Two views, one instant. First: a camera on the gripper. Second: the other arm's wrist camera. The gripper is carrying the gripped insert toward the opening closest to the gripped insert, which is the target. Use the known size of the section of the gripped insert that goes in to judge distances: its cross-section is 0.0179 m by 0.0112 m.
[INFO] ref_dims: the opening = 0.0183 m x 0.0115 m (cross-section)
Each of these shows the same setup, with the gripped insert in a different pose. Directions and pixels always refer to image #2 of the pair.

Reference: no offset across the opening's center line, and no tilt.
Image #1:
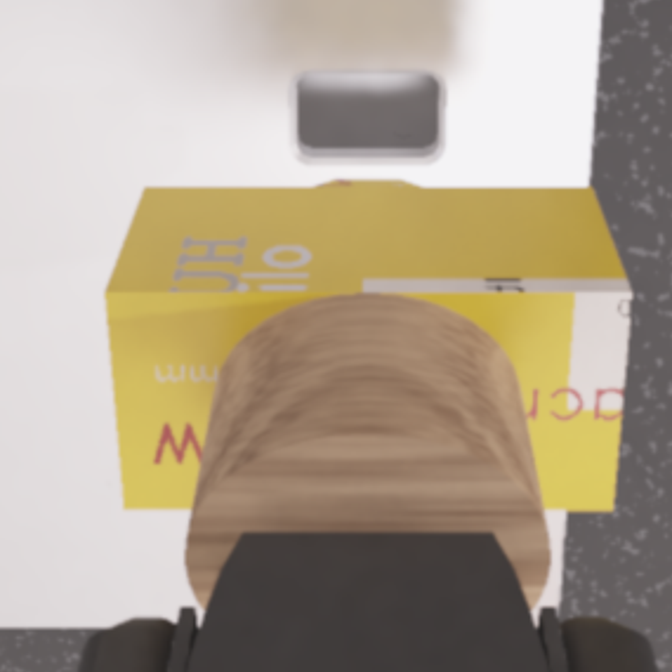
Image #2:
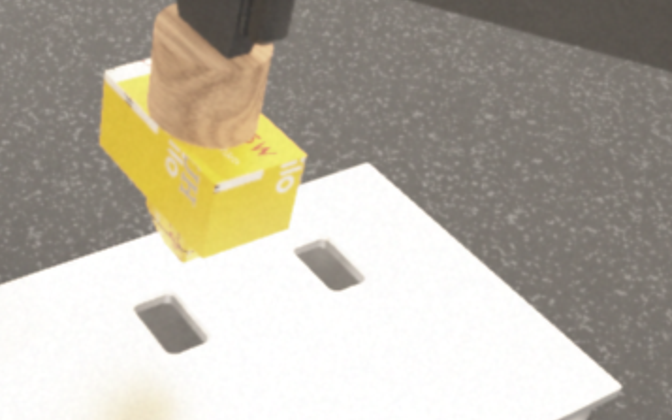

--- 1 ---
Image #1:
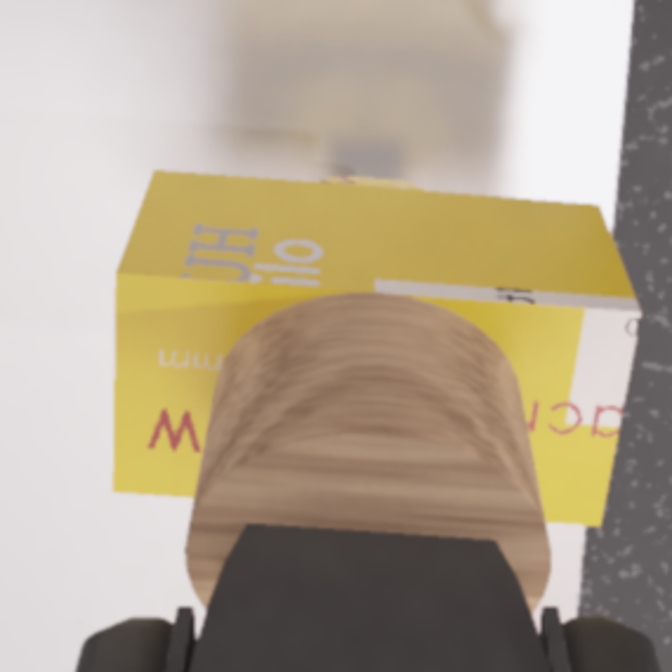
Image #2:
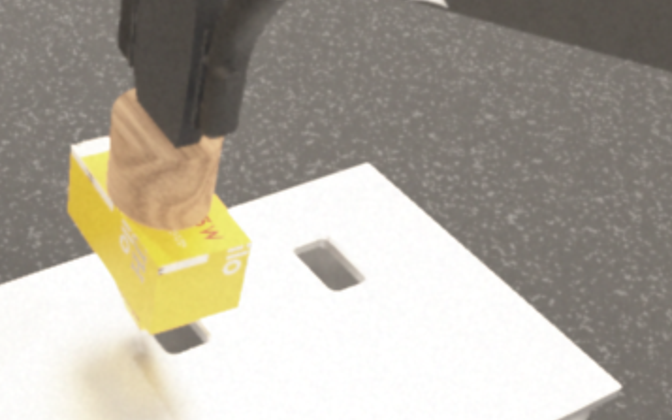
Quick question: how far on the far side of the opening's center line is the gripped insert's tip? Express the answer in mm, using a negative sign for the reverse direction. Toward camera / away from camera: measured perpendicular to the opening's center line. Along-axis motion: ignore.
-5
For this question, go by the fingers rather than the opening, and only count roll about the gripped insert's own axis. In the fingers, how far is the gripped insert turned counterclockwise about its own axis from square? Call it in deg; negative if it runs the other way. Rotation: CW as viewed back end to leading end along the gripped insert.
-5
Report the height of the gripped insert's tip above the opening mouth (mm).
5 mm

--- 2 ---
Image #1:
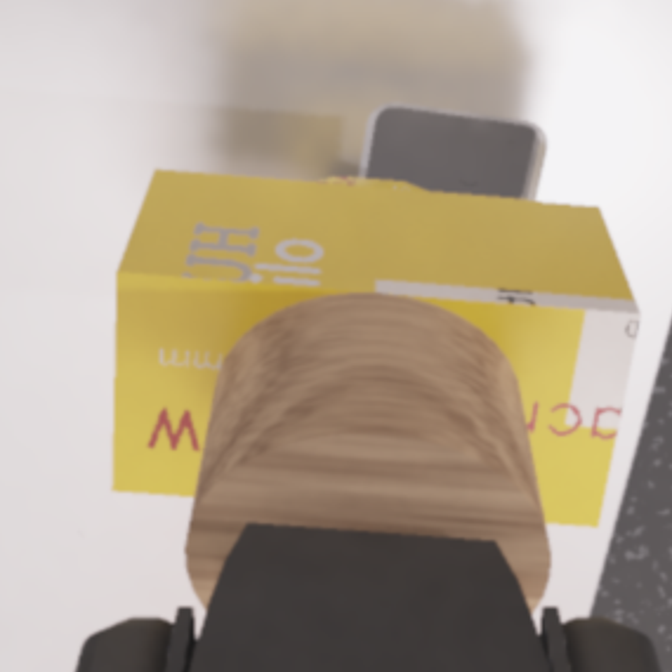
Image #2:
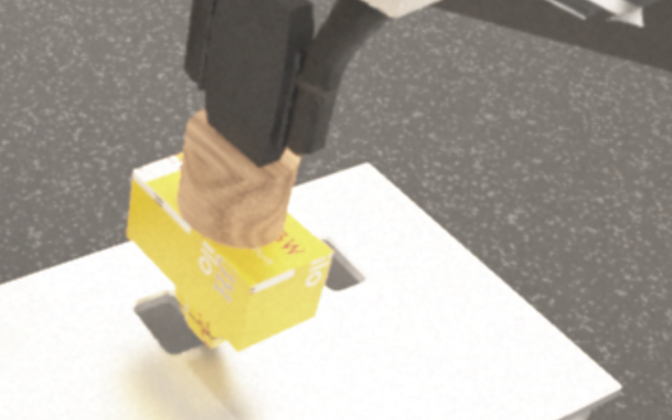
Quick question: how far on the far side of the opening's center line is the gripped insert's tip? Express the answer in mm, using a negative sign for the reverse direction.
-4
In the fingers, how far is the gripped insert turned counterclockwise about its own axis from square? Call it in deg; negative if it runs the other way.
-5
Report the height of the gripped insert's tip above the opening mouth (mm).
2 mm

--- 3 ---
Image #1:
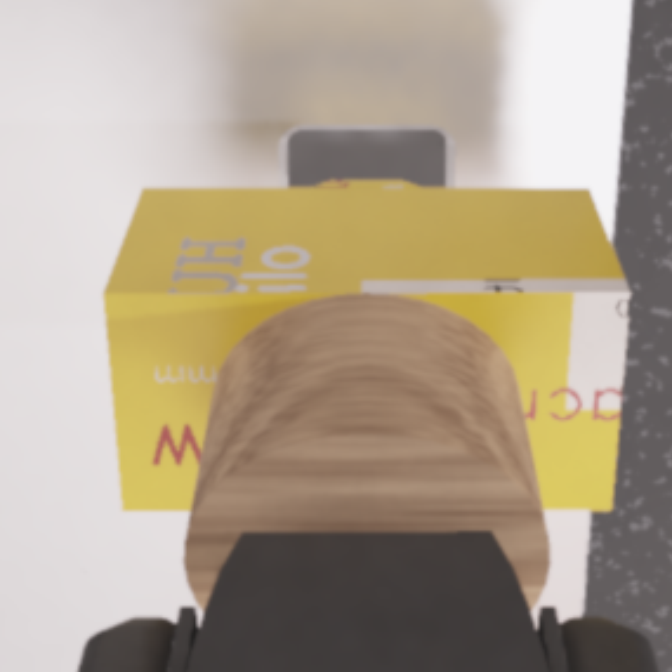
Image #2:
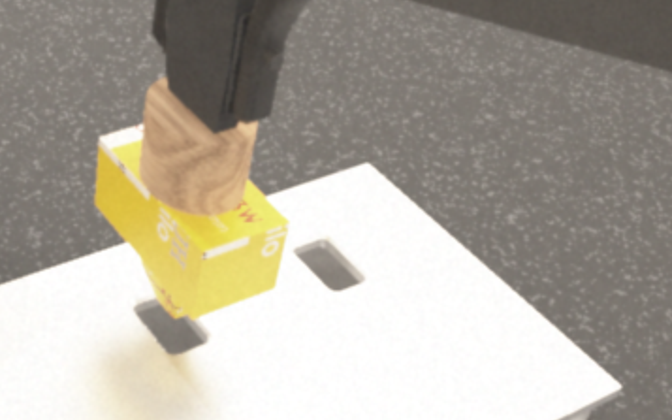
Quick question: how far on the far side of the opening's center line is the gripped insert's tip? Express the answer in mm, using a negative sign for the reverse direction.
0
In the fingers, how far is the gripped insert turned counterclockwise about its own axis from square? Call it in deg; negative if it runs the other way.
0
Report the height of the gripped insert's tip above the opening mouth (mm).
6 mm
